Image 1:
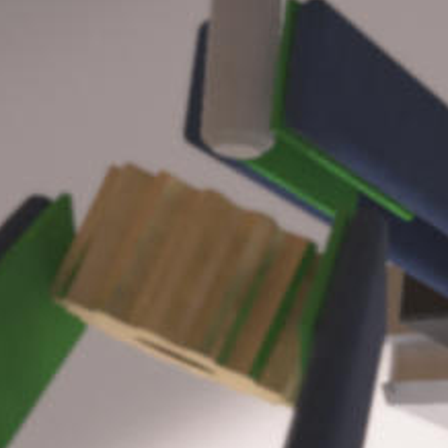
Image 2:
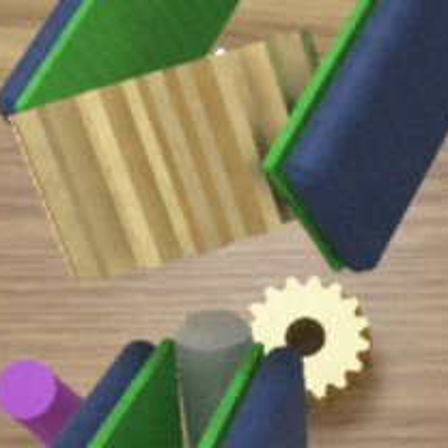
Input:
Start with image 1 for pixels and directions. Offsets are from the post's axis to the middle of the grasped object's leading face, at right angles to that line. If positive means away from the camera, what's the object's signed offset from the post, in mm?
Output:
-1.9 mm

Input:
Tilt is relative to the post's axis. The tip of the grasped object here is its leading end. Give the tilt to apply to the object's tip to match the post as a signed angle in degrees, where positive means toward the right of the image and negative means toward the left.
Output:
-21°

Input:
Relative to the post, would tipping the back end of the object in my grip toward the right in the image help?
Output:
Yes

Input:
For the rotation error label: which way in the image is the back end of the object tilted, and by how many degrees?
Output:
Left, 21°
